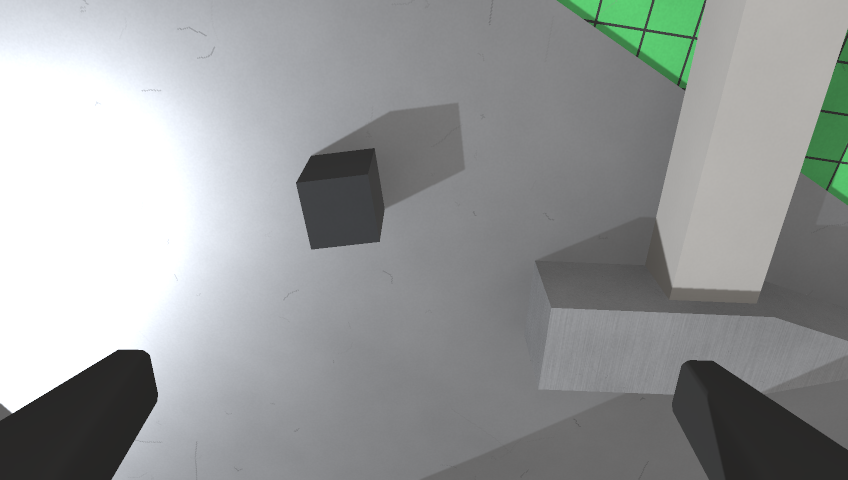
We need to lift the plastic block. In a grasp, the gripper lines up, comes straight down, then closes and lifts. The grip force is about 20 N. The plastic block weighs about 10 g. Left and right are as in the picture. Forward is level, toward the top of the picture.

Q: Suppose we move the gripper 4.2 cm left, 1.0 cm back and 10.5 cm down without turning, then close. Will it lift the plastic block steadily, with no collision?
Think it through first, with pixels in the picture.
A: Open fingertips: [160, 192] and [417, 197]
Their height above the table: 1.0 cm
Way in: clear.
The fingers overlap it by 1.6 cm from their tips.
Width at the pads: 2.1 cm
Once gripped, the pads press on it head-on.
Weight: about 10 g
Center of mass: [343, 197], 0.1 cm horizontally from the middle of where it's gripped
The pads can hold that.
Answer: Yes.

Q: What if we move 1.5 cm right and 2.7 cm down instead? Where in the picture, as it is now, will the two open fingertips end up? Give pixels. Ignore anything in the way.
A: [286, 288] and [702, 296]

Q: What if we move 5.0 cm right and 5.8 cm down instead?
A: [458, 223] and [794, 230]

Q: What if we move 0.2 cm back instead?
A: [157, 386] and [674, 396]

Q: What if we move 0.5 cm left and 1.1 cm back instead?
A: [138, 431] and [635, 439]

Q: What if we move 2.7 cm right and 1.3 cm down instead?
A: [335, 327] and [799, 336]

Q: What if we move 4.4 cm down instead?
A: [233, 249] and [602, 257]

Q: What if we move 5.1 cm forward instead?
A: [74, 30] and [750, 45]

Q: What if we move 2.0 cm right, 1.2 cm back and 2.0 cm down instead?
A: [311, 359] and [733, 367]
